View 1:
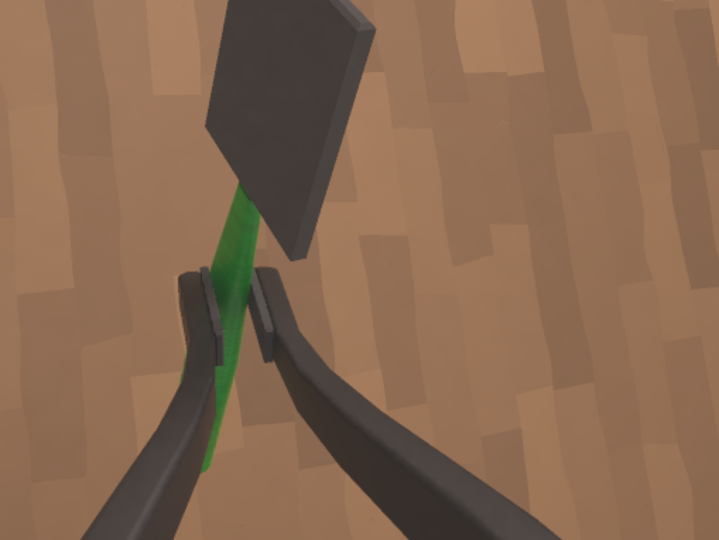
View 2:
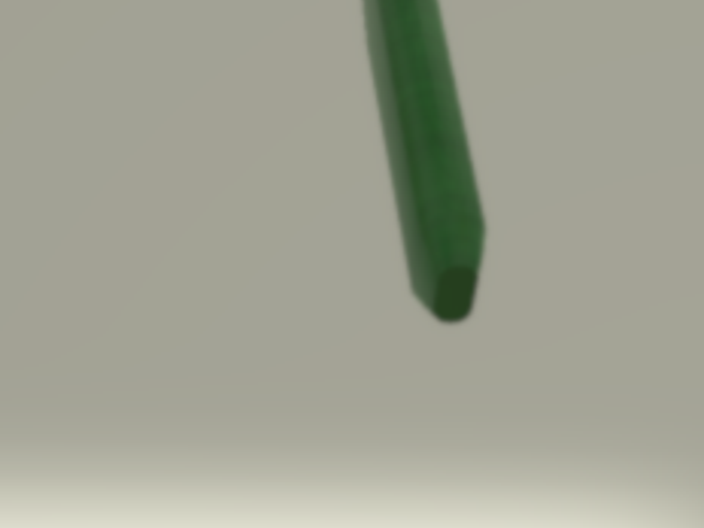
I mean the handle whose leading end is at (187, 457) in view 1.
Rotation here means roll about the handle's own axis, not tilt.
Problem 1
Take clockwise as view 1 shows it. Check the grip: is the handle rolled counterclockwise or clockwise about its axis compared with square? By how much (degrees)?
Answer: 16 degrees counterclockwise
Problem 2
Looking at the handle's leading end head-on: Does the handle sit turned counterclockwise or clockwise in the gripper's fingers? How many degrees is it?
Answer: 16 degrees clockwise
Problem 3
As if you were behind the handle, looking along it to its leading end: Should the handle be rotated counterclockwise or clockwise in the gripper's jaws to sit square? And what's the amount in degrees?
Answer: 16 degrees clockwise
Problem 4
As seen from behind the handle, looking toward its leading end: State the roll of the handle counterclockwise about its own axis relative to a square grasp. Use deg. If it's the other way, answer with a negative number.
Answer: +16
